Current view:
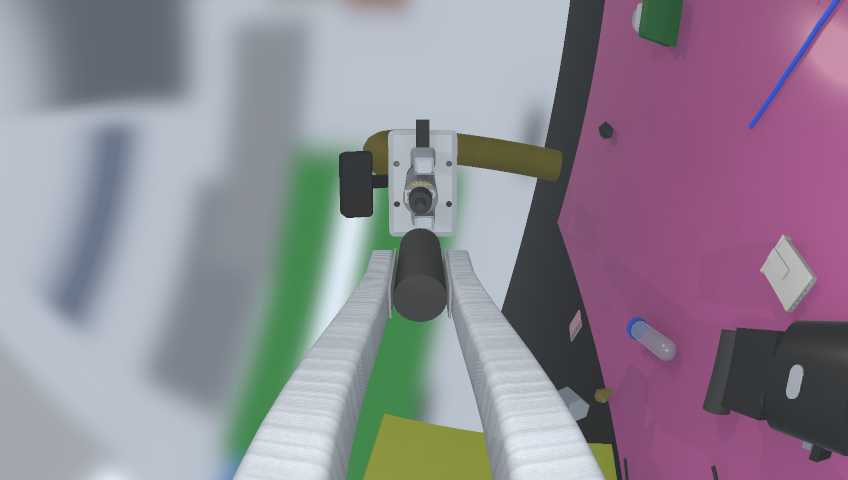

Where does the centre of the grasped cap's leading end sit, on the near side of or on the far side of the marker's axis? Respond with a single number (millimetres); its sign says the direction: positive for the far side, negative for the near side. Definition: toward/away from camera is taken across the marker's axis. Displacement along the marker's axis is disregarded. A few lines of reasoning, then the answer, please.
Leading end at [420, 247], marker at [420, 206]
Gap along the axis ≈ 30.3 mm
Pushed straight on, it lands at [420, 223]
Its miss has a component of 16.6 px to the far side
Scale that way ≈ 1.97 px/mm
Offset = 16.6 / 1.97 = 8.4 mm
=> 8.4

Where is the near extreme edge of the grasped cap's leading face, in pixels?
[420, 228]

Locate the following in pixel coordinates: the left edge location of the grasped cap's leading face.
[400, 247]

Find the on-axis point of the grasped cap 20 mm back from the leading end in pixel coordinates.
[420, 268]

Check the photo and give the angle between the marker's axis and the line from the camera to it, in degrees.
16

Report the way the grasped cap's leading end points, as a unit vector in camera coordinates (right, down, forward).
[0.01, -0.36, 0.93]

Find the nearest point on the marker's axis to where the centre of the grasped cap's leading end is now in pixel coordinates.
[420, 227]
